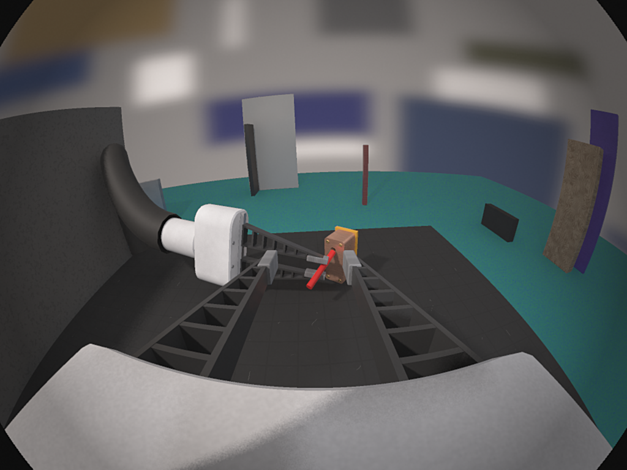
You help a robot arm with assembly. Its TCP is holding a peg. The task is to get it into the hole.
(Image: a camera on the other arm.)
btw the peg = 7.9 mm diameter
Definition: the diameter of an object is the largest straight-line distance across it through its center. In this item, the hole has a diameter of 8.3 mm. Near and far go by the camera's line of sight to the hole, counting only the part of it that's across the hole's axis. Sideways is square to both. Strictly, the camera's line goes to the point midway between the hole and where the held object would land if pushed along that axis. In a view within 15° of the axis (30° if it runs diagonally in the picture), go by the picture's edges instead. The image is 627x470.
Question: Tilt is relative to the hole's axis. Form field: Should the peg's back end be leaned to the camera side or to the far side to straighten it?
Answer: The back end should be leaned 14° to the camera side.
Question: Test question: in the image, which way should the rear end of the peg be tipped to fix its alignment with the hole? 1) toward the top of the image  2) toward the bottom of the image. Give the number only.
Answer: 1
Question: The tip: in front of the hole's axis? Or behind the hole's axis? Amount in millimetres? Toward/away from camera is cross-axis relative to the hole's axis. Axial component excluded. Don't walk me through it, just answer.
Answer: In front, 0.8 mm
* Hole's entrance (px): (333, 250)
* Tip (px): (333, 251)
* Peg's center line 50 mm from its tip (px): (314, 279)
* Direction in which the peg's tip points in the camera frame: [0.51, -0.65, 0.56]
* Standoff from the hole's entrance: 3.0 mm
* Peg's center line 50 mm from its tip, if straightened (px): (312, 269)
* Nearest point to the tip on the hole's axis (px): (331, 251)
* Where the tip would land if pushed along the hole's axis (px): (334, 251)
